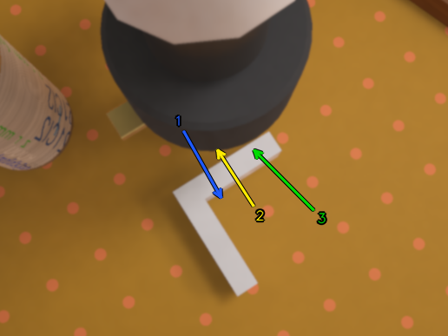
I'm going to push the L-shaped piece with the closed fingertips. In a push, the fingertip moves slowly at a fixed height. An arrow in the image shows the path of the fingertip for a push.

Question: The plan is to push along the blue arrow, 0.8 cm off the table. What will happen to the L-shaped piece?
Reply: It slides along with almost no turn.
